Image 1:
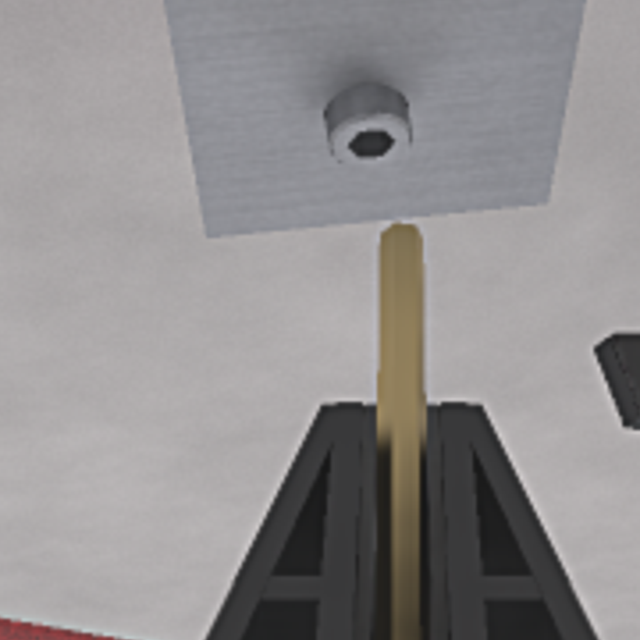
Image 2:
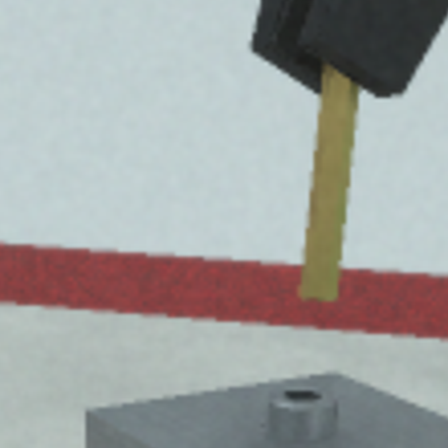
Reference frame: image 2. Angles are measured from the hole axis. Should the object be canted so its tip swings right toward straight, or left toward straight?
Right
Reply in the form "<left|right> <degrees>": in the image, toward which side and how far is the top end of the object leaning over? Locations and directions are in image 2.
right 3
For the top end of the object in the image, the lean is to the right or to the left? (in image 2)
right
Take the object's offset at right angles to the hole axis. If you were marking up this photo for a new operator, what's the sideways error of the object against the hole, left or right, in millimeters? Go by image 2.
Right, 1 mm
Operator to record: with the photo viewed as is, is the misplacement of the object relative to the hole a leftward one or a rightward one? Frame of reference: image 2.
Rightward
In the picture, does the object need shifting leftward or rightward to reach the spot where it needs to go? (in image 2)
It needs shifting leftward.
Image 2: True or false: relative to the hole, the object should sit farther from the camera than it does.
True
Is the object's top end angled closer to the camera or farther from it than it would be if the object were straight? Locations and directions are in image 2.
It's angled farther from the camera.
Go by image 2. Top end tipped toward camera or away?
away
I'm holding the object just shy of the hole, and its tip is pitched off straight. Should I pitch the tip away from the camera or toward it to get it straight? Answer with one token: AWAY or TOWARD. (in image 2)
AWAY
